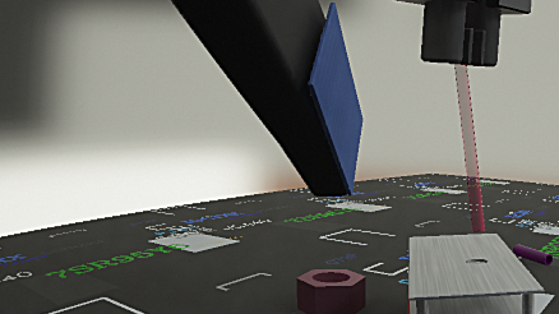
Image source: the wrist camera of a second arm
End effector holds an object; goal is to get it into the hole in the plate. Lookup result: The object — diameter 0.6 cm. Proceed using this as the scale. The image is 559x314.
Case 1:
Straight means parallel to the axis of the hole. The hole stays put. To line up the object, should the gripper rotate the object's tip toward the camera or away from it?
Rotate the tip 5.5° away from the camera.

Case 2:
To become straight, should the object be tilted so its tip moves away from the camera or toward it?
It should be tilted so its tip moves away from the camera.

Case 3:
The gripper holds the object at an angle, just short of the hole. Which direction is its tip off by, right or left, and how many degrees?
Right, 4.8 degrees

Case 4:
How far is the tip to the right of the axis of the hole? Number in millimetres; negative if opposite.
1.3

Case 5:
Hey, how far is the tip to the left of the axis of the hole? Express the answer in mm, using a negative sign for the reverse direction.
-1.3

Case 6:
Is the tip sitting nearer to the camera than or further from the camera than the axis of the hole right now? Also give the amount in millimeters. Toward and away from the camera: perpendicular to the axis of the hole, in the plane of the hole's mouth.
Can't tell exactly from this view: somewhere between 15.0 mm nearer and 4.0 mm nearer. I'd look again from closer, or from another side.
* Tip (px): (478, 231)
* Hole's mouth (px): (476, 261)
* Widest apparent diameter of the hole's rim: 22 px
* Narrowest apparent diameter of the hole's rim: 6 px
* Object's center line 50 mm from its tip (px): (467, 125)
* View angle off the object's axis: 84.6 deg
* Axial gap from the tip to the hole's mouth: 16.7 mm
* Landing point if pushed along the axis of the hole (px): (479, 265)
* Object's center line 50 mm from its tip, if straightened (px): (476, 124)
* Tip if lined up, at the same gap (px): (476, 228)
